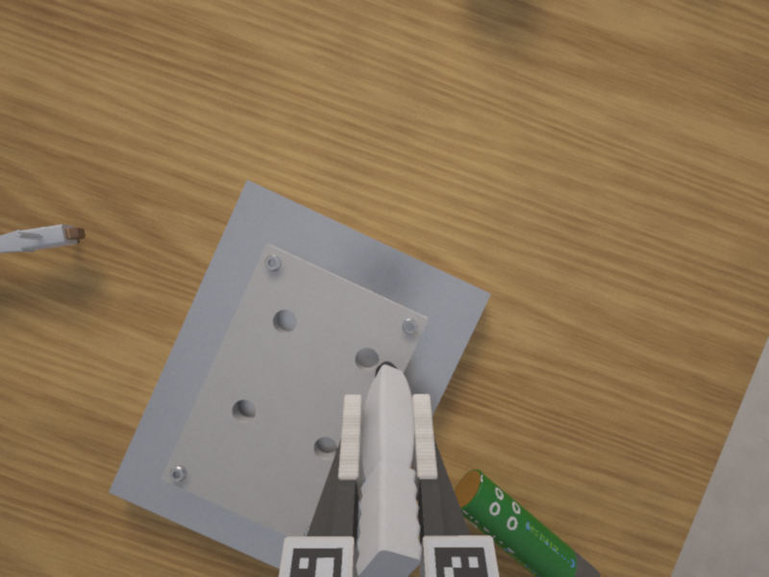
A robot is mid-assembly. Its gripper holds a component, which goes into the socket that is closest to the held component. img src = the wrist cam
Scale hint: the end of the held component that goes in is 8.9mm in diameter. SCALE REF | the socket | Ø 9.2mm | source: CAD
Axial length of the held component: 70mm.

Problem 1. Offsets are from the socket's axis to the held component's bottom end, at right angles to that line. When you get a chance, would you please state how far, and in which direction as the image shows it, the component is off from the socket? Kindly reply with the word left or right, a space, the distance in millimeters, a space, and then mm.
right 8 mm
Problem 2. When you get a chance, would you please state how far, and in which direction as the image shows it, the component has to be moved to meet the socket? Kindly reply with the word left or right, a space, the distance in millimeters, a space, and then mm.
left 8 mm
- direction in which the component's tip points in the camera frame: [0.00, -0.46, 0.89]
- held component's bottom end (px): [386, 366]
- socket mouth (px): [367, 359]
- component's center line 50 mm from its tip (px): [387, 486]
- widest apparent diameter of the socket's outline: 24 px
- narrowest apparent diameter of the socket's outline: 23 px
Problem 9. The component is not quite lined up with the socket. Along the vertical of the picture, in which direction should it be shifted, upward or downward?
Upward
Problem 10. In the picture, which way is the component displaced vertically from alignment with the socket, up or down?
Down
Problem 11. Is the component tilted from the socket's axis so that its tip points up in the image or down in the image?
up
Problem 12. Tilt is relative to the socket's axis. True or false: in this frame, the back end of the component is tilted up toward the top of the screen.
False
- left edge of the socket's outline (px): [355, 359]
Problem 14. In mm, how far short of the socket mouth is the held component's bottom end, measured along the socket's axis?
Can't tell exactly when looking along the axis: about 0 to 4 mm. A look from the side would settle it.
